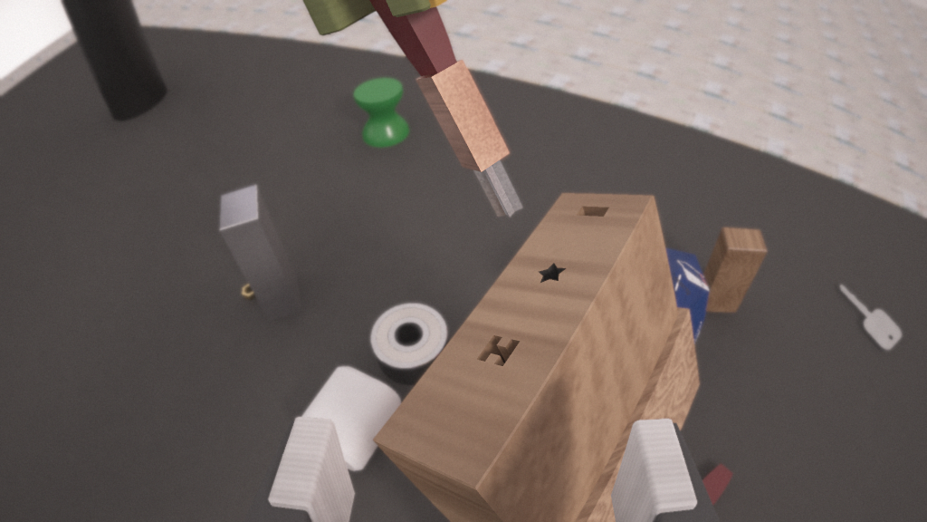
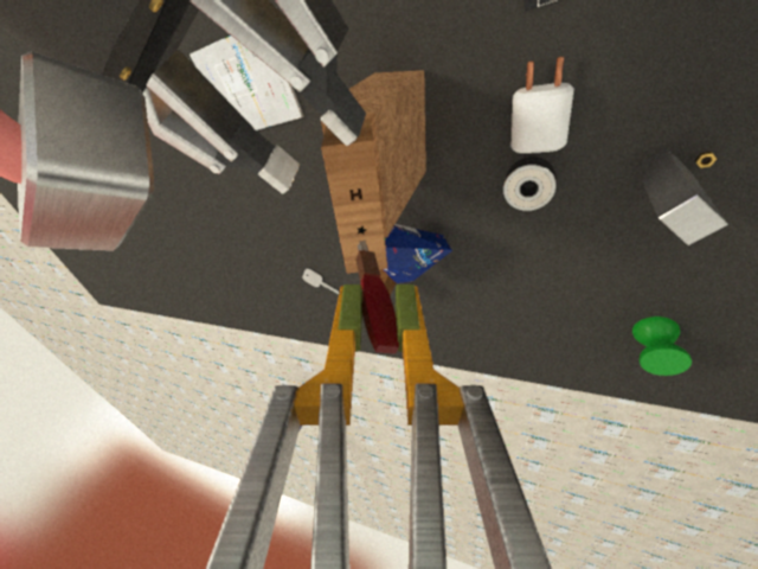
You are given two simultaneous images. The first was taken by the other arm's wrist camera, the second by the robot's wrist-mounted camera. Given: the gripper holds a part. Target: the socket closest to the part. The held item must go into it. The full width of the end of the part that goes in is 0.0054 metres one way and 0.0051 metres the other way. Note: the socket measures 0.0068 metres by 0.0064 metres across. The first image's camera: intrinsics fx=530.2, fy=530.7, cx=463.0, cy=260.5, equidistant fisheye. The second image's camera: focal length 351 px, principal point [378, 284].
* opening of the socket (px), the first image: [551, 273]
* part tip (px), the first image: [510, 210]
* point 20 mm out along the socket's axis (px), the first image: [521, 198]
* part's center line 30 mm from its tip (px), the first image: [439, 71]
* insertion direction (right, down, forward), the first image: [0.39, 0.75, 0.53]
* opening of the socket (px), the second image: [361, 230]
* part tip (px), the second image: [362, 243]
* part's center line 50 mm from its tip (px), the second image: [377, 308]
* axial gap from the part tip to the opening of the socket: 19.7 mm
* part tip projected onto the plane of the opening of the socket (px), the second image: [361, 224]
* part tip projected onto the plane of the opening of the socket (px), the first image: [541, 284]

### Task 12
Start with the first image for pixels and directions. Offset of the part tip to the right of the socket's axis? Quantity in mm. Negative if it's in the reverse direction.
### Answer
-2.8

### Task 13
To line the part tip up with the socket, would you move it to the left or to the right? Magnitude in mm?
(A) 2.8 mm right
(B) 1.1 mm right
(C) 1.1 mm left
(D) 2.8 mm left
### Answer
A

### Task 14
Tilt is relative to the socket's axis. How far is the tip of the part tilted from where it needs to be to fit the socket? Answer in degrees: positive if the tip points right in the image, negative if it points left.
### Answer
+3°

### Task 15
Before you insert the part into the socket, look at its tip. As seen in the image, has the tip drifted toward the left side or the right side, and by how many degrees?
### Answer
The right side, 3 degrees

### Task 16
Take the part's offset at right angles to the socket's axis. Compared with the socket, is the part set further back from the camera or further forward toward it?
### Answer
Further forward

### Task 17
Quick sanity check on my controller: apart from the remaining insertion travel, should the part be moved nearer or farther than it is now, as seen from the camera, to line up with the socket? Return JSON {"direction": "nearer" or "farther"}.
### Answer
{"direction": "farther"}

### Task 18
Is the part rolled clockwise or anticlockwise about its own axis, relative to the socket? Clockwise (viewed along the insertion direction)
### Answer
clockwise

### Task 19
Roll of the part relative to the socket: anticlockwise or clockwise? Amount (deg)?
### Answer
clockwise, 24 deg

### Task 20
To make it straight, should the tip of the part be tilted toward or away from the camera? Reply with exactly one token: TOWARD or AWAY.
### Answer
AWAY

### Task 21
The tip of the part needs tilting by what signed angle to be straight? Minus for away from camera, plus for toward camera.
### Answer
-5°

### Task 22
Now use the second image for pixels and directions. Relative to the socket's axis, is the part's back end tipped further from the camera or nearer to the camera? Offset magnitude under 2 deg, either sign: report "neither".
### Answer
neither
